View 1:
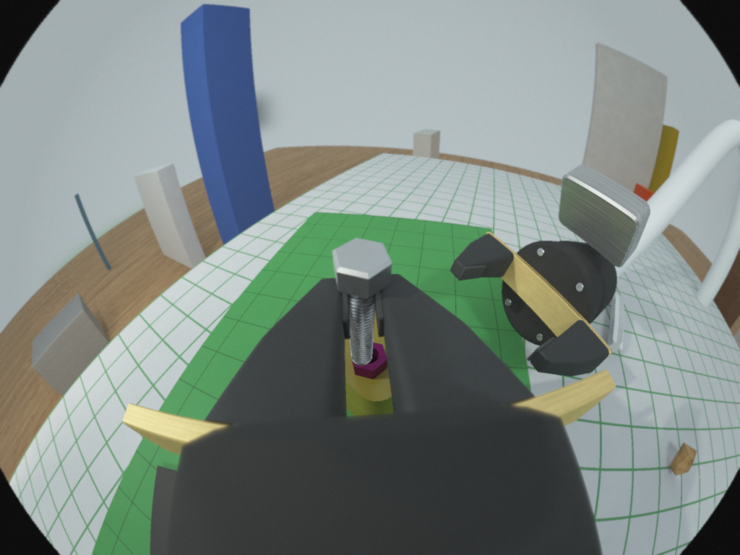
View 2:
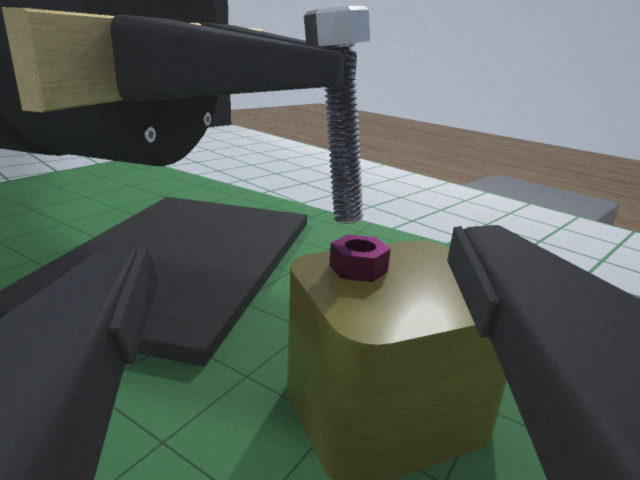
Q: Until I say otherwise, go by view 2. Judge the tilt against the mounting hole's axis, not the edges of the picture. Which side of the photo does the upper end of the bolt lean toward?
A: The left.
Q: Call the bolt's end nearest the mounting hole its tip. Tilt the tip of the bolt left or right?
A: Left
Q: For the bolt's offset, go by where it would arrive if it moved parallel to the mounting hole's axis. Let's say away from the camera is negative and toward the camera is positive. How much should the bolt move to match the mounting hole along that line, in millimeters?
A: +4.4 mm
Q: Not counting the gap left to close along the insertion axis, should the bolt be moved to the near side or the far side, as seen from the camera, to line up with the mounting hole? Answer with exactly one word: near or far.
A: near
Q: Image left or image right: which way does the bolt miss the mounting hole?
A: Image left
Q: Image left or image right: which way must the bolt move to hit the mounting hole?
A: Image right
